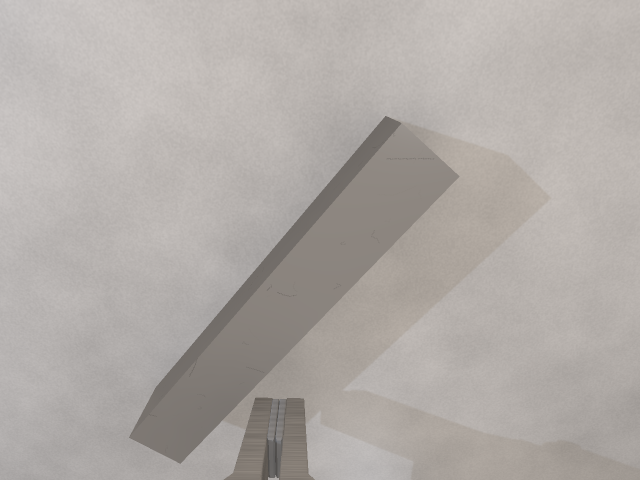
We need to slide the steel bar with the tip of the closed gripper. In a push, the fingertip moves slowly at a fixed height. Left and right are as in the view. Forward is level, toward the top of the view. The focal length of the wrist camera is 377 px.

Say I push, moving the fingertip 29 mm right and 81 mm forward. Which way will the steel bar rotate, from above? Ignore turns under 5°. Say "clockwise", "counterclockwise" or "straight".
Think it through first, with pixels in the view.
The push goes from (280, 417) to (377, 182).
In the view, it goes mostly up.
The center of mass is at (273, 305). Projected to the push's height, it's at (272, 312).
The push's line passes right of the center of mass.
Pushing up, right of the center of mass, turns it counterclockwise.
Answer: counterclockwise
